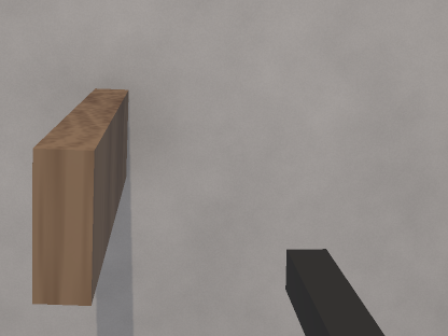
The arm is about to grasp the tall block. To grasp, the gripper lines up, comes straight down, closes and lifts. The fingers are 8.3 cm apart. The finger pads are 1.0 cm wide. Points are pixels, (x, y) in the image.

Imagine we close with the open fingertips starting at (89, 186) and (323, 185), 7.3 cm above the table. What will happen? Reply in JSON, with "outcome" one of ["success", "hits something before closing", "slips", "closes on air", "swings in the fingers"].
{"outcome": "hits something before closing"}
